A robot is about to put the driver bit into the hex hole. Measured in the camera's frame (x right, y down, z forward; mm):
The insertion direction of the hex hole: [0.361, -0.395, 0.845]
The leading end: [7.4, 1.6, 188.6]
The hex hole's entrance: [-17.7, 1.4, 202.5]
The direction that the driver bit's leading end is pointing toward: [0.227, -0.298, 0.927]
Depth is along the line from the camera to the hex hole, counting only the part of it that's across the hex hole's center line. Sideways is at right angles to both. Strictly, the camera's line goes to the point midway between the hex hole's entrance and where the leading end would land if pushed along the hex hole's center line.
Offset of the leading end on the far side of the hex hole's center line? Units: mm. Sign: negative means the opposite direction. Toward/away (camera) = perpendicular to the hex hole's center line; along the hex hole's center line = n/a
-22

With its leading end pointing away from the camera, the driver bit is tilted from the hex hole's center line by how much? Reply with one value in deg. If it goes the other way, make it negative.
10

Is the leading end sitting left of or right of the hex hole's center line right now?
Right

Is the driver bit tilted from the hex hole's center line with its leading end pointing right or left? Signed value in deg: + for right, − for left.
-2
